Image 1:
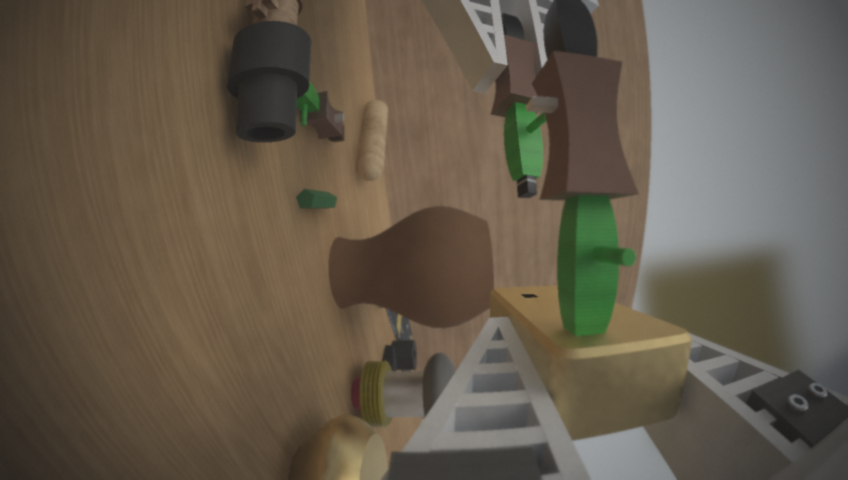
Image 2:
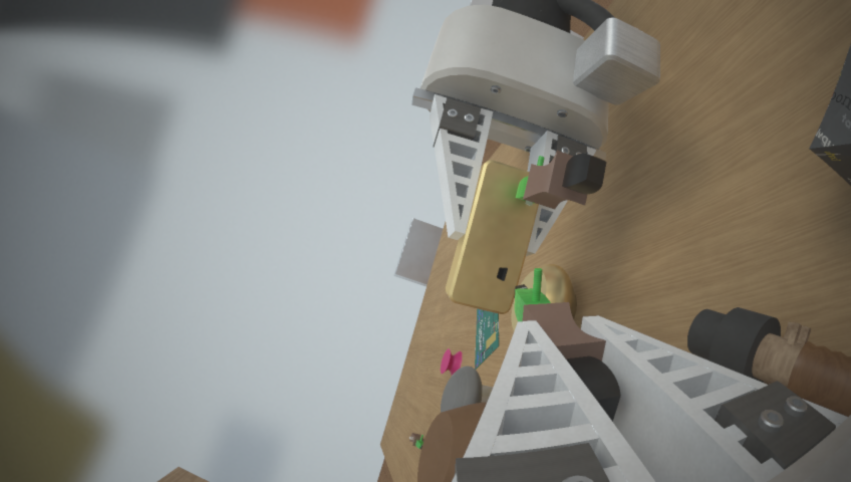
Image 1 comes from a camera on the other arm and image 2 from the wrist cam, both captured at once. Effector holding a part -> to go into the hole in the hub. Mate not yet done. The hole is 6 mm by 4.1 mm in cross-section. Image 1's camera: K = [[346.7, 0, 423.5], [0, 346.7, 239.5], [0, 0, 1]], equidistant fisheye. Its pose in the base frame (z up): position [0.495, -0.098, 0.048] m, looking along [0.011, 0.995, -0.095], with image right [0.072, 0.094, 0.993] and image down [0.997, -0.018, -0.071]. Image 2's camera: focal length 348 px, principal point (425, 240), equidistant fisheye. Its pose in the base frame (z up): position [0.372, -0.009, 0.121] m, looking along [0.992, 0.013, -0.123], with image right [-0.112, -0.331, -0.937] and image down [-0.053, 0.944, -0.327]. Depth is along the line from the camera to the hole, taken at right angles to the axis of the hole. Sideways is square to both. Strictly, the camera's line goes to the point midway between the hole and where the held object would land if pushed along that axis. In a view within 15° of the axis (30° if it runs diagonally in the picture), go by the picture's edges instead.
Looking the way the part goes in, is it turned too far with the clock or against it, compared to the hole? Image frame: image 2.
Against it
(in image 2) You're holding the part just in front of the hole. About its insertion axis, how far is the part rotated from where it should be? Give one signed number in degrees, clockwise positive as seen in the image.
-16°
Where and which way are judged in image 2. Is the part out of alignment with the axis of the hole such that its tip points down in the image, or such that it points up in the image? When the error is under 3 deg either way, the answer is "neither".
up
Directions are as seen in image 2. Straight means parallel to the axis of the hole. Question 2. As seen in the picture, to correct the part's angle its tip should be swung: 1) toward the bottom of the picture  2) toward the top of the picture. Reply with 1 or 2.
1
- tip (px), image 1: (527, 195)
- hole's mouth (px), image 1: (529, 295)
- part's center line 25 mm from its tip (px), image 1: (520, 118)
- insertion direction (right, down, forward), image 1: [0.01, 1.00, 0.02]
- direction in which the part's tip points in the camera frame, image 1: [0.00, 0.99, -0.16]
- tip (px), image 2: (519, 291)
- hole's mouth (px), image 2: (502, 273)
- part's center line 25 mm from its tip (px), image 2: (540, 321)
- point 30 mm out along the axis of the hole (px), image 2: (524, 284)
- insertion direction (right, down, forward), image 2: [-0.05, -0.03, 1.00]
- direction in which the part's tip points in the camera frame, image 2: [0.00, -0.20, 0.98]
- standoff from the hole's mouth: 27.9 mm
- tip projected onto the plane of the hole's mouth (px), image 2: (499, 280)
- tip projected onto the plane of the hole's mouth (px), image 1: (527, 293)
